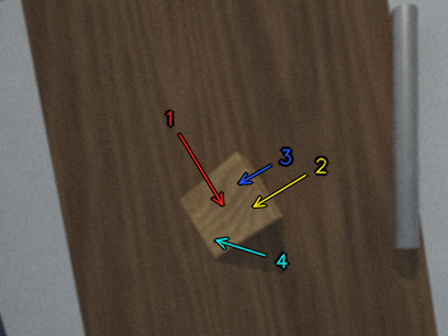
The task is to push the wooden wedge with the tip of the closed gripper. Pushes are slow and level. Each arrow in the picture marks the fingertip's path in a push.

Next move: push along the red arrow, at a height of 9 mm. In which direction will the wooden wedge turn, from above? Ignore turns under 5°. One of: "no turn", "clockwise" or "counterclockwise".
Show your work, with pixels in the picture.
The push goes from (179, 134) to (222, 204).
In the picture, it goes mostly down.
The center of mass is at (237, 202).
The push's line passes left of the center of mass.
Pushing down, left of the center of mass, turns it counterclockwise.
Answer: counterclockwise
